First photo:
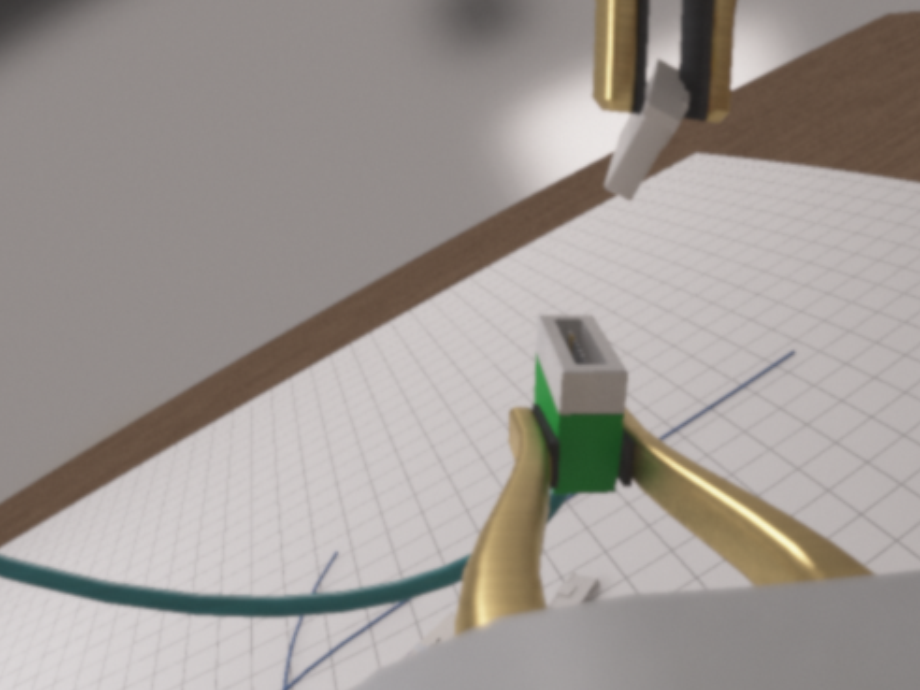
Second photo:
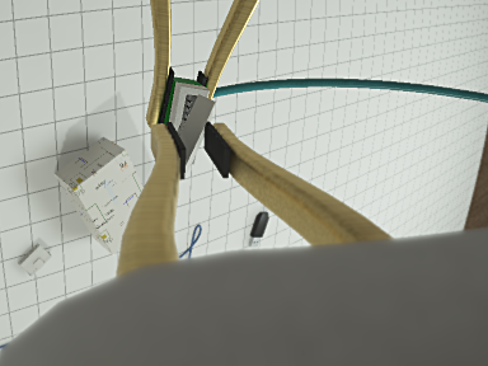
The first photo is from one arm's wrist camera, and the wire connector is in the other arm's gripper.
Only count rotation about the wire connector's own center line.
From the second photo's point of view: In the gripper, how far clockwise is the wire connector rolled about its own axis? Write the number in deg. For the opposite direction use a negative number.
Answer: 28
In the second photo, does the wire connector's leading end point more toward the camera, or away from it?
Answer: away
